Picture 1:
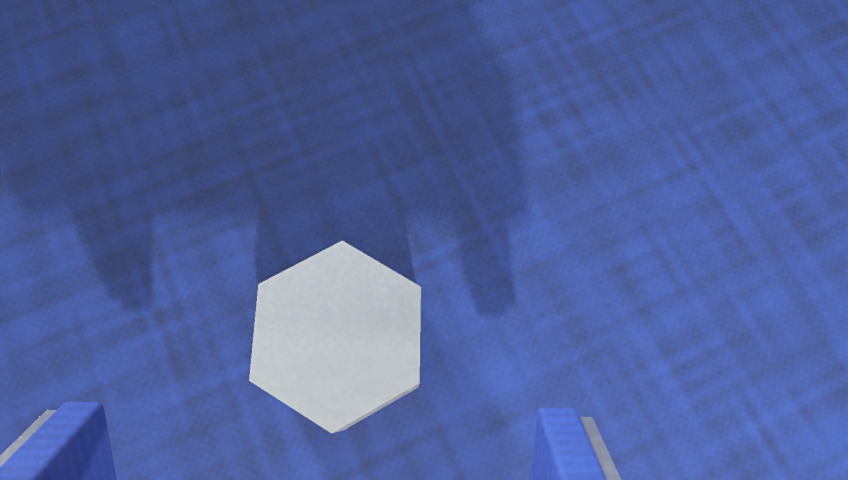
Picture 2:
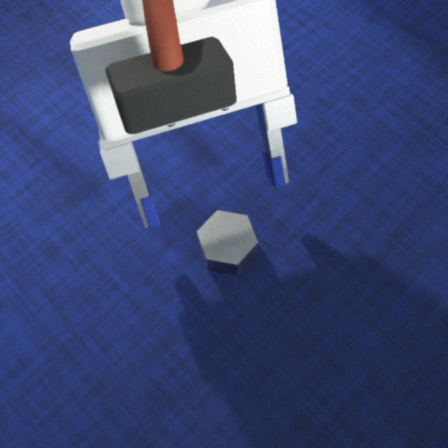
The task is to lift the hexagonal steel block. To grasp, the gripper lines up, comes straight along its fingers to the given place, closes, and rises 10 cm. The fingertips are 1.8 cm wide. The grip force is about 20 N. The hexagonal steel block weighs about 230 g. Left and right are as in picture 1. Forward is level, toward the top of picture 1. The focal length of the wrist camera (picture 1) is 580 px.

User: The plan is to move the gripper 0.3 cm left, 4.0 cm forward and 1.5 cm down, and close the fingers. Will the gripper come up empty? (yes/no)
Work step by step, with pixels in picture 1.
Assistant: Open fingertips: (157, 266) and (499, 272)
Their height above the table: 2.0 cm
Way in: clear.
The fingers overlap it by 1.1 cm from their tips.
Width at the pads: 3.7 cm
Once gripped, the pads press on it head-on.
Weight: about 230 g
Center of mass: (343, 338)
The pads can hold that.
Answer: no
